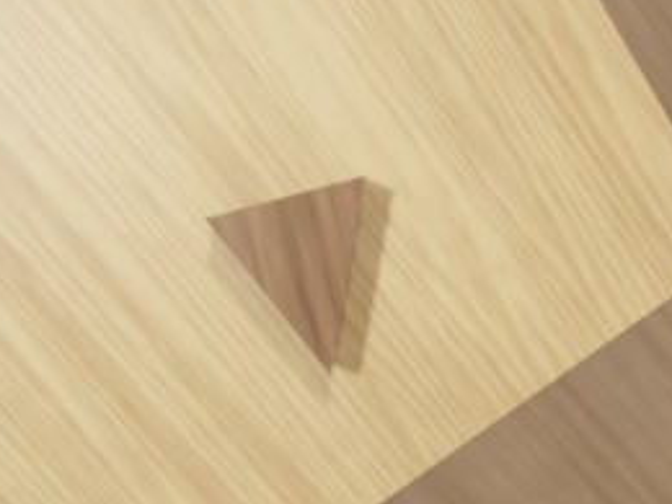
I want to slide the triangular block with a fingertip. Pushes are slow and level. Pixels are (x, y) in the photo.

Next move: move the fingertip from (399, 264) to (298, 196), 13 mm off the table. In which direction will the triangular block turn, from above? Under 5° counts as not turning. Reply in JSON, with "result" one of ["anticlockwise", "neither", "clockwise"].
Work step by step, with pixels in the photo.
In the photo, it goes mostly left.
The center of mass is at (301, 256).
The push's line passes above the center of mass.
Pushing left, above the center of mass, turns it counterclockwise.
Answer: {"result": "anticlockwise"}
